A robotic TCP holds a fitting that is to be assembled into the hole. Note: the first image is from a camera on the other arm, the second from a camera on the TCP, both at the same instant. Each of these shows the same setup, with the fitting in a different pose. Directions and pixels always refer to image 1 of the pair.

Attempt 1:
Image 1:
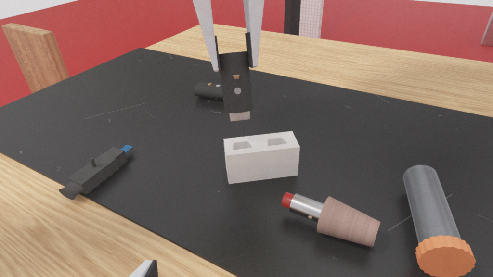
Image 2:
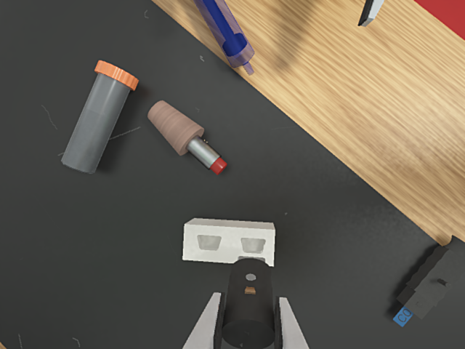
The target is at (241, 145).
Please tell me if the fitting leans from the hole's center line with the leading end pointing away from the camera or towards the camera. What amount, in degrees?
Towards, 18°
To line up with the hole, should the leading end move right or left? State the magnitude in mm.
Right, 0.2 mm
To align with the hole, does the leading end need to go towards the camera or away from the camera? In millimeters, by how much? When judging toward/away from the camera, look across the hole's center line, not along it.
Towards, 5.0 mm
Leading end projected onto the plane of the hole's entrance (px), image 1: (241, 141)

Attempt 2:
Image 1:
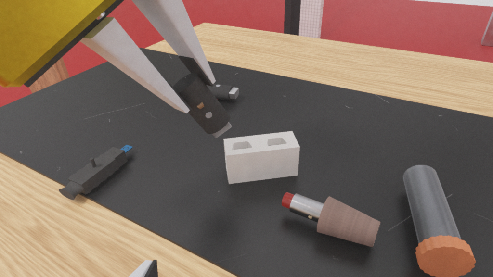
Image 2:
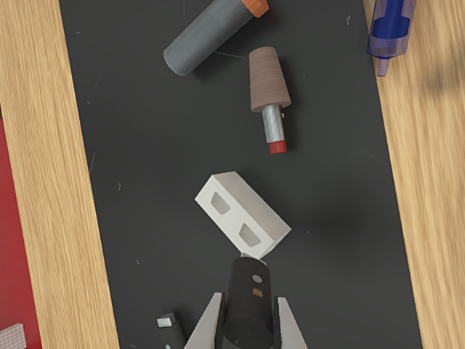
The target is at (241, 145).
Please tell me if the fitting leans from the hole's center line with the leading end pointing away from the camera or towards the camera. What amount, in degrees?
Away, 10°
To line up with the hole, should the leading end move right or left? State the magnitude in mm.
Right, 13.6 mm
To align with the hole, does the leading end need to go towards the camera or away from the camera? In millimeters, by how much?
Away, 0.9 mm
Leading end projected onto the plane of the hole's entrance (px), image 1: (224, 147)
